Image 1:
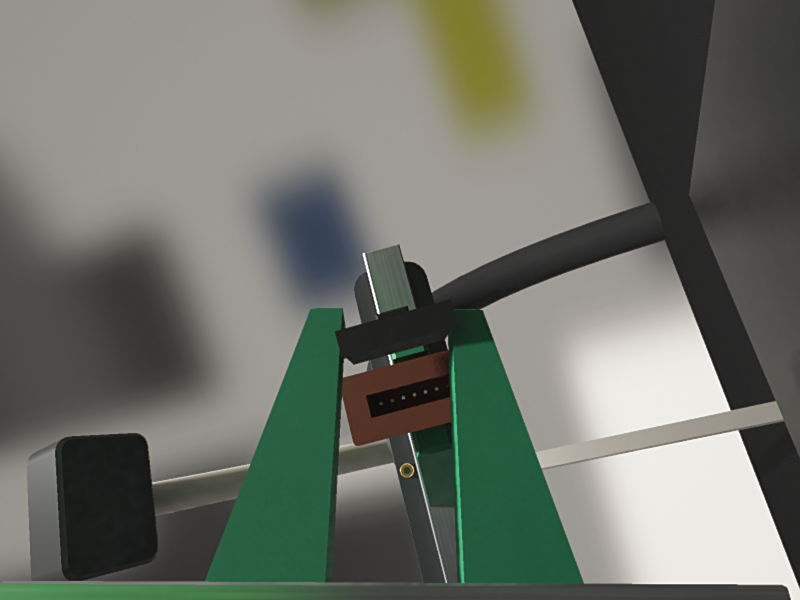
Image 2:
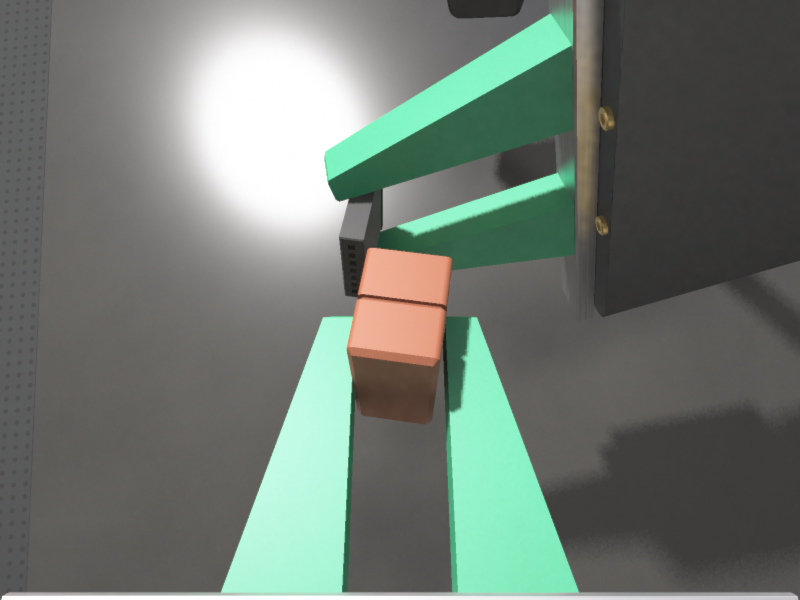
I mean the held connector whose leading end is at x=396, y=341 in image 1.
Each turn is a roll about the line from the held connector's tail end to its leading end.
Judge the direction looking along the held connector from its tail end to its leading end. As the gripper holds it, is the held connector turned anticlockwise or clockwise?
anticlockwise
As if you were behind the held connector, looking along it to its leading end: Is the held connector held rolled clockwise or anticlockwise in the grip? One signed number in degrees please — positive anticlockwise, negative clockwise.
16
